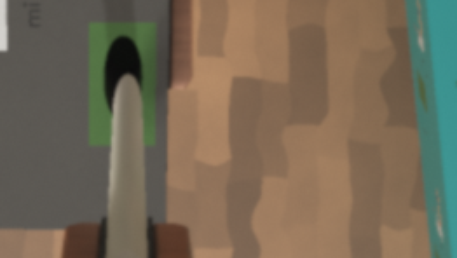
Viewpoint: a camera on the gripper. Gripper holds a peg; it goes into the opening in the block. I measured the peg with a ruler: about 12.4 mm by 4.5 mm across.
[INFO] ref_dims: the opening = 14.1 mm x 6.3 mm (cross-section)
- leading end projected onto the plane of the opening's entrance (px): (127, 104)
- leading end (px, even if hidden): (127, 110)

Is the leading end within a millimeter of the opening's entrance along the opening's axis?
no
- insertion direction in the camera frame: [-0.02, -0.15, 0.99]
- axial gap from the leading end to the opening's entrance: 3 mm
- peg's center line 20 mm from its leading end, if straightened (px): (127, 164)

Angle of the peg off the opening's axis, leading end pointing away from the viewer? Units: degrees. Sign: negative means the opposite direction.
0.8

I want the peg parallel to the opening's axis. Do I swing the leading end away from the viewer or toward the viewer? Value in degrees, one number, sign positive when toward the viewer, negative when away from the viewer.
0.8
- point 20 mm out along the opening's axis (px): (121, 125)
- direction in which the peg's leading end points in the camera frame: [-0.02, -0.14, 0.99]
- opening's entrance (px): (123, 78)

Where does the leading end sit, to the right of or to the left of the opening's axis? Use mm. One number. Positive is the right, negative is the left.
1

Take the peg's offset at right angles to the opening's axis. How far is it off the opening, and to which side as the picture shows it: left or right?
1 mm to the right

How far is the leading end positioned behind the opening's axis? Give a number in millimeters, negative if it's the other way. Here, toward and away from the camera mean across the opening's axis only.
4

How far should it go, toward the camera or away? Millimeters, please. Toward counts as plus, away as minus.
+4 mm
